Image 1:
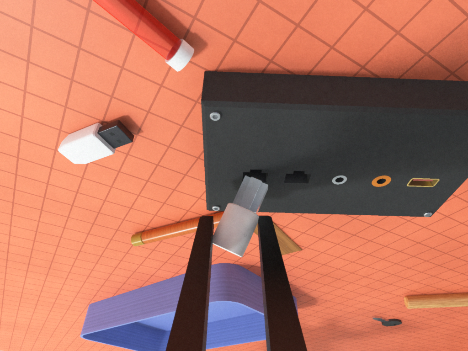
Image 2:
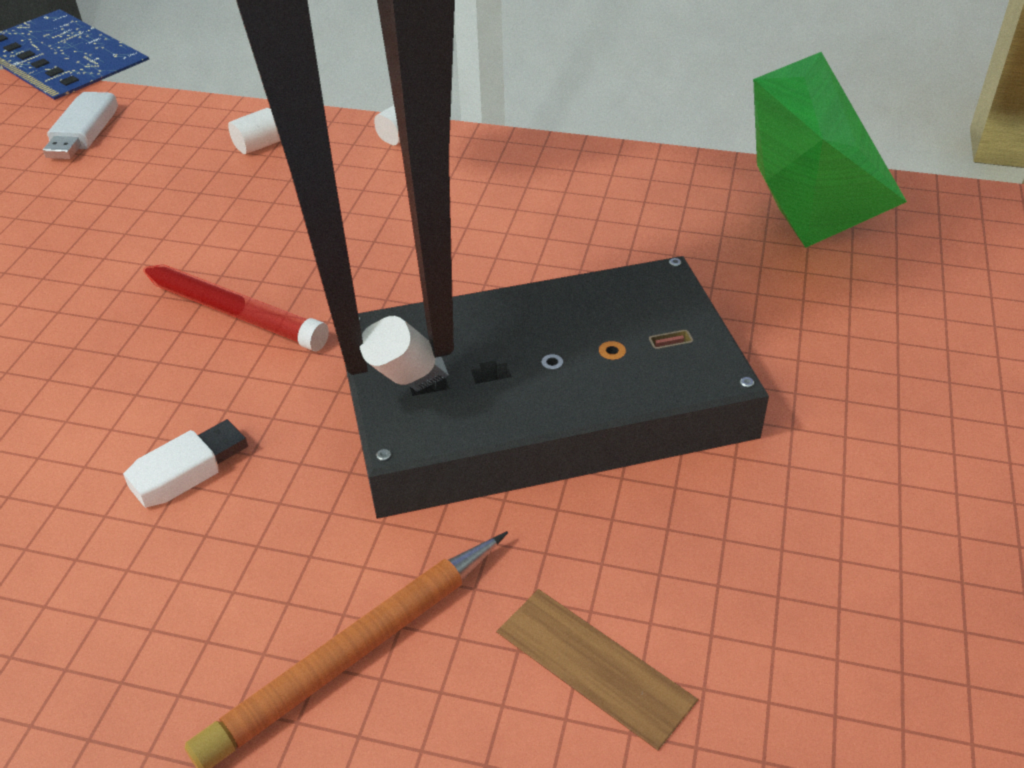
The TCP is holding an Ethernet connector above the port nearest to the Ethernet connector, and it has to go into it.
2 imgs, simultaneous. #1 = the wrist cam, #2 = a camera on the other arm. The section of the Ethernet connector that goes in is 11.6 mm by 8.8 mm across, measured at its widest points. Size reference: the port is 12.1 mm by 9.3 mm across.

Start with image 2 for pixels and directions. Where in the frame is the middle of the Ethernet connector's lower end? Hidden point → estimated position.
(429, 374)
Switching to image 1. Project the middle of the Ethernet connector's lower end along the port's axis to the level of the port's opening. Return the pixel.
(256, 176)
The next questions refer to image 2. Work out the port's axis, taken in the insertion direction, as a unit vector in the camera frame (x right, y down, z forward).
[0.02, 0.72, 0.69]
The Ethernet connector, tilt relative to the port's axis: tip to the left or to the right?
Right
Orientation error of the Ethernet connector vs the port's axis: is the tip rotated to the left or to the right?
Right
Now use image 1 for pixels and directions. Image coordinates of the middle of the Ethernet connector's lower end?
(257, 181)
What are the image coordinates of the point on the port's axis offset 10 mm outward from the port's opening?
(255, 194)
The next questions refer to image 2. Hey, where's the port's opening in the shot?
(428, 385)
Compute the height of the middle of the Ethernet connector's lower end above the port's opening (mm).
4
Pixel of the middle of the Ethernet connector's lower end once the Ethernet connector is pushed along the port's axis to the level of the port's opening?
(430, 382)
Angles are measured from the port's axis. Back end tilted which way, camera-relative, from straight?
Toward the camera.
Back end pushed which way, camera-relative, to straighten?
Away from the camera.
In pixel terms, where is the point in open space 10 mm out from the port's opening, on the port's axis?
(426, 362)
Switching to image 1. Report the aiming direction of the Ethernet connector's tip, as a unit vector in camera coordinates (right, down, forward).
[0.41, -0.88, 0.25]
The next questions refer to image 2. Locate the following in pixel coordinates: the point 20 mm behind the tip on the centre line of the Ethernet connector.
(404, 355)
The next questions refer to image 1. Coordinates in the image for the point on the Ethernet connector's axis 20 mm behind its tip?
(239, 220)
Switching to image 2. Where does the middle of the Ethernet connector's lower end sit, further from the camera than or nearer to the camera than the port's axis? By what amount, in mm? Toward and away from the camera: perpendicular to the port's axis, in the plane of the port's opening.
1 mm further
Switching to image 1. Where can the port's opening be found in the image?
(255, 177)
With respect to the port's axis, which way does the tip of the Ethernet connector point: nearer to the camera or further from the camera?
Nearer
